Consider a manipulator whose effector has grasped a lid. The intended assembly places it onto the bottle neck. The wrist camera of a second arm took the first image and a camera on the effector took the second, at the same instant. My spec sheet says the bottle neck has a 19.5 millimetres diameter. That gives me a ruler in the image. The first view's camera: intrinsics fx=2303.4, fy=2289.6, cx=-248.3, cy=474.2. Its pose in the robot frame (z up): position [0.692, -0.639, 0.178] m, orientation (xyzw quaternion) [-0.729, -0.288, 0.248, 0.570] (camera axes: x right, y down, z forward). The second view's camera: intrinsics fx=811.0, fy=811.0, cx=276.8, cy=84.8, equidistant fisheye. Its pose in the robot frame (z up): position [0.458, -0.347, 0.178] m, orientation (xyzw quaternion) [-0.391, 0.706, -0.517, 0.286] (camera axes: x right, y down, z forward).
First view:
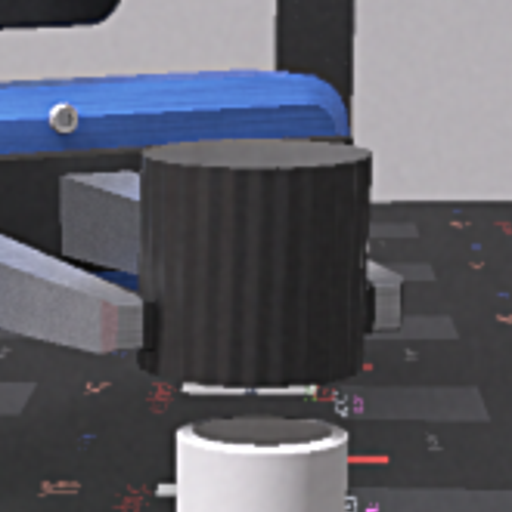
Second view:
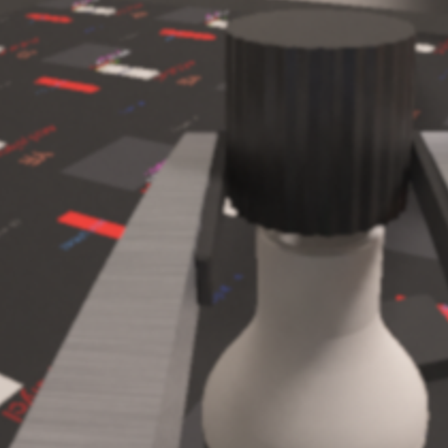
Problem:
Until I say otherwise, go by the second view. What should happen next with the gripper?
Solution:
Swing the lid's back end 2° nearer to the camera, pivoting on its lower end. Shift the lid 5.4 mm further from the camera. Then guide it straight on.
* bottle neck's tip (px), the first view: [262, 431]
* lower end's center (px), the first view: [249, 364]
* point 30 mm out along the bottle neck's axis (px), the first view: [266, 174]
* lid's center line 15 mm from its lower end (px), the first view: [253, 238]
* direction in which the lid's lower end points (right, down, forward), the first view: [0.03, 0.96, 0.26]
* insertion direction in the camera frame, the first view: [0.03, 0.97, 0.23]
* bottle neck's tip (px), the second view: [320, 223]
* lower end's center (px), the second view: [317, 197]
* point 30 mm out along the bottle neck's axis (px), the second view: [324, 33]
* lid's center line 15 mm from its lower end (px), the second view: [319, 97]
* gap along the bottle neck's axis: 7.1 mm
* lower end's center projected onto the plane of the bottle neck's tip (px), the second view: [316, 240]
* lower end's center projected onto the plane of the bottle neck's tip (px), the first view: [248, 422]
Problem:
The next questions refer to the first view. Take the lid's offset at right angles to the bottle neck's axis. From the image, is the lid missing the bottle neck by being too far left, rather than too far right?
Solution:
Yes
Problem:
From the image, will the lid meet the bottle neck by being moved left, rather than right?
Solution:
No
